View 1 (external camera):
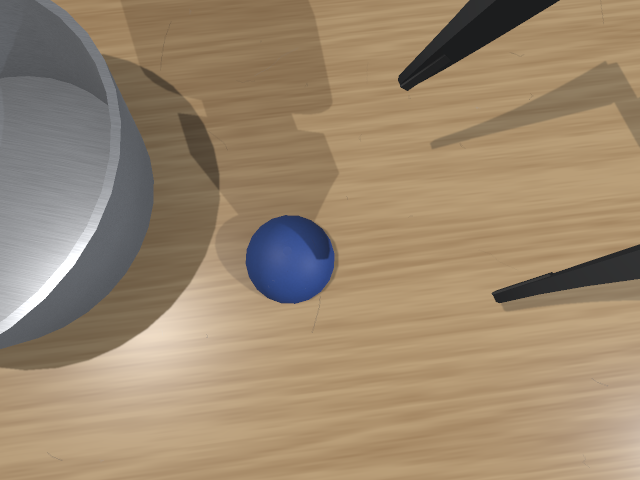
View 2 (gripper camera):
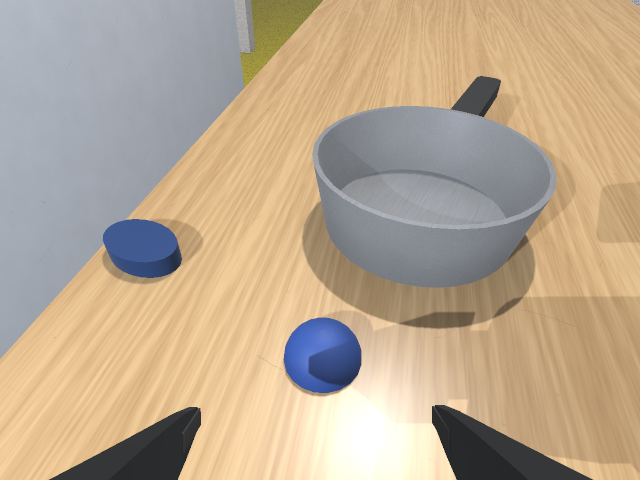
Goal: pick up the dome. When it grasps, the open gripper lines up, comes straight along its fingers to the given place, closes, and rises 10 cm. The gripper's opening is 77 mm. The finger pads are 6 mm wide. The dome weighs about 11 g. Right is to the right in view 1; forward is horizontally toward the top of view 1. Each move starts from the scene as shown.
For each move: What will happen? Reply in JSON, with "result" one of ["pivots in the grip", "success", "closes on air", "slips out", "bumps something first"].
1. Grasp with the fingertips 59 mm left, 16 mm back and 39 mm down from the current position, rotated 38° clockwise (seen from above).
{"result": "slips out"}
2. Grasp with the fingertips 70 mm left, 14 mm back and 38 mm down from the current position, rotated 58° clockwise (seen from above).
{"result": "slips out"}
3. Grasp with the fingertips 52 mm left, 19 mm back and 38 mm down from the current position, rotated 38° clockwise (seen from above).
{"result": "slips out"}
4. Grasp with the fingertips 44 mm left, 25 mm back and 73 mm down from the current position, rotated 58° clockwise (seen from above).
{"result": "bumps something first"}
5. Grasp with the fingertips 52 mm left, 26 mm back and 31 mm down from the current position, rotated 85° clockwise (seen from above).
{"result": "closes on air"}
